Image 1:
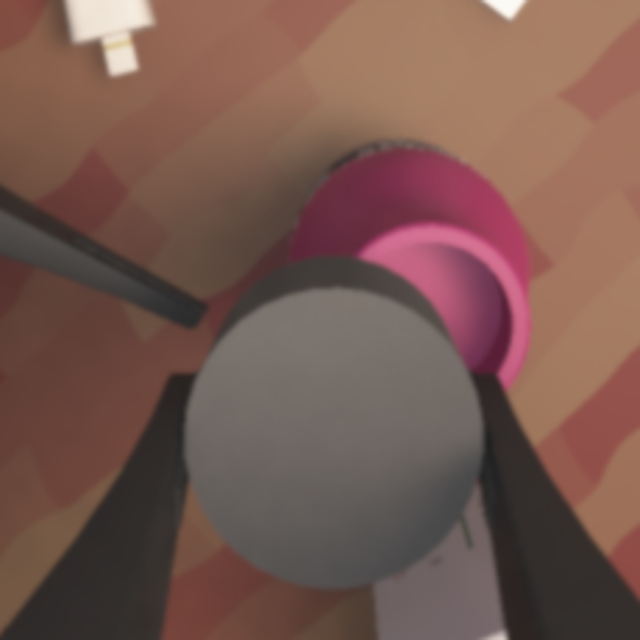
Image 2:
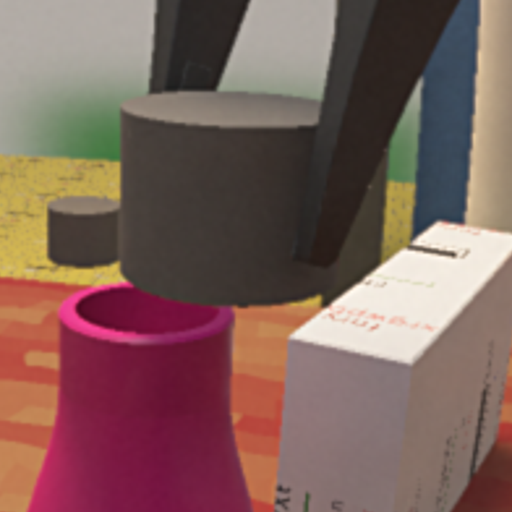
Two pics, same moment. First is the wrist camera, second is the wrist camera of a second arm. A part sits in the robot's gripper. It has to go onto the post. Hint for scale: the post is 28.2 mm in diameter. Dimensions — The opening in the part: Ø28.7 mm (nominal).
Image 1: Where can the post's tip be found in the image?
(430, 325)
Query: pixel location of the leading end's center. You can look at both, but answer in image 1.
(333, 381)
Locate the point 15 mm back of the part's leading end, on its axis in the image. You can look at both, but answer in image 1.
(333, 413)
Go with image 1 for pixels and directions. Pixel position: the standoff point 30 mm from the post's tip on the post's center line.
(451, 379)
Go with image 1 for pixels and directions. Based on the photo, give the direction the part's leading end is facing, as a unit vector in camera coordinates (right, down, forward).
[0.00, 0.02, 1.00]
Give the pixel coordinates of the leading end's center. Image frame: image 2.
(228, 271)
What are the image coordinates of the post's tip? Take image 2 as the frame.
(146, 308)
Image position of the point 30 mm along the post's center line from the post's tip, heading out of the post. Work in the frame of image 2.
(149, 121)
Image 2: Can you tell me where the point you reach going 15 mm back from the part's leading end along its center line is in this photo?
(232, 173)
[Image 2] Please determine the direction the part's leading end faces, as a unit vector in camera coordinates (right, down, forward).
[0.01, 0.96, 0.29]
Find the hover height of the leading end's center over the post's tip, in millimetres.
8.8 mm
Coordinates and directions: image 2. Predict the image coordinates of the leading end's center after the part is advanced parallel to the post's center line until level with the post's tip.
(226, 326)
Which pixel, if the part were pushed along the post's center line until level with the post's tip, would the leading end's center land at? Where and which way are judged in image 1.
(333, 365)
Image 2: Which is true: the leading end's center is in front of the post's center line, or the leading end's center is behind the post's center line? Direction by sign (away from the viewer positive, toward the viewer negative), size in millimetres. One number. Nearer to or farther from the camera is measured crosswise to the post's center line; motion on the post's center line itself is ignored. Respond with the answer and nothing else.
-7.2
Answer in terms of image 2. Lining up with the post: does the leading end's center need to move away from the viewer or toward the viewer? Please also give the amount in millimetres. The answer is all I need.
Away, 7.2 mm
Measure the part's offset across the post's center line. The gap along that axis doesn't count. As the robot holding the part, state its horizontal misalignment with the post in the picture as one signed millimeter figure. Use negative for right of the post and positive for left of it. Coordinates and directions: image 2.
-12.5 mm
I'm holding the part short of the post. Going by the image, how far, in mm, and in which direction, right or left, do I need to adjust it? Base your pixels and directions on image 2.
12.5 mm, left
